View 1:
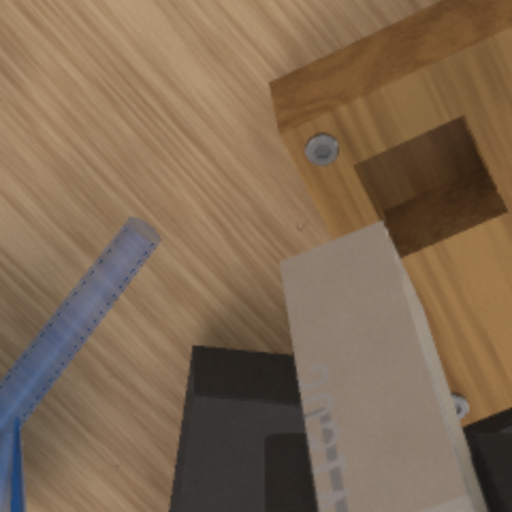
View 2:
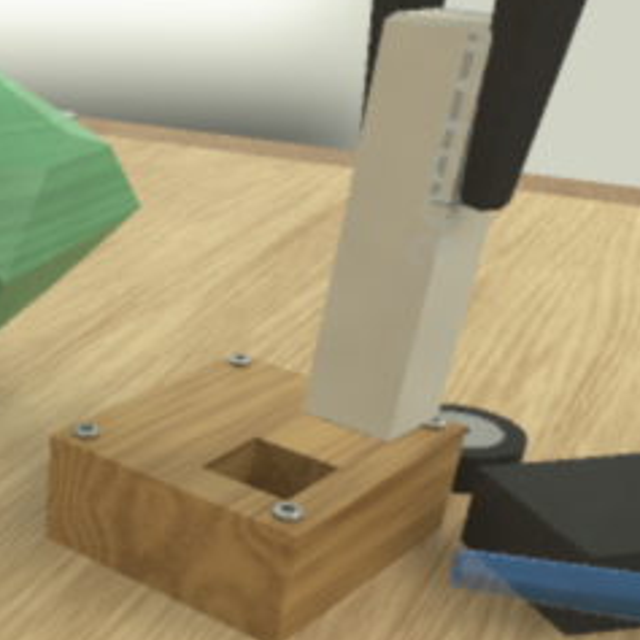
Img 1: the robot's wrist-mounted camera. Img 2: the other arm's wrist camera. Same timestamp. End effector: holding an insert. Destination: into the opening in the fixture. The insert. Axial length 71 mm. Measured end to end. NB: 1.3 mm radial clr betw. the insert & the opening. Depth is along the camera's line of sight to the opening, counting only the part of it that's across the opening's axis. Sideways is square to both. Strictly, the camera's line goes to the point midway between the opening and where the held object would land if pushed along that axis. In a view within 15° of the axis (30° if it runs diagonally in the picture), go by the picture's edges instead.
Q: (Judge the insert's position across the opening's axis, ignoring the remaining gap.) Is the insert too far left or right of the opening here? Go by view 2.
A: right

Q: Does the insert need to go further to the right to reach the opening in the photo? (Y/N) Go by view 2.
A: N

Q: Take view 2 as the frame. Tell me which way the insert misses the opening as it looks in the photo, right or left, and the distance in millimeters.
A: Right, 17 millimeters

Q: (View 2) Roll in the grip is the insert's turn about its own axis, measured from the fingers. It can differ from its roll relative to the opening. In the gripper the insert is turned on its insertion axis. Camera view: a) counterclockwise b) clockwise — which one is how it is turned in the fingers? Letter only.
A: a

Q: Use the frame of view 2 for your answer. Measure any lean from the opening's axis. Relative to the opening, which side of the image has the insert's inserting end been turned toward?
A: Left

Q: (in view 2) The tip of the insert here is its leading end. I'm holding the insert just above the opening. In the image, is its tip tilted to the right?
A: No

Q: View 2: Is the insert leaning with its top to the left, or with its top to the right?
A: Top to the right

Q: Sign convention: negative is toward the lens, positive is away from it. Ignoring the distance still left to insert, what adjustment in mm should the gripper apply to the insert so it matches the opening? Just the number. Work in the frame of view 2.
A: 7

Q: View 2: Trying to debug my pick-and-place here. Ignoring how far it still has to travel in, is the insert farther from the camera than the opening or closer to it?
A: Closer
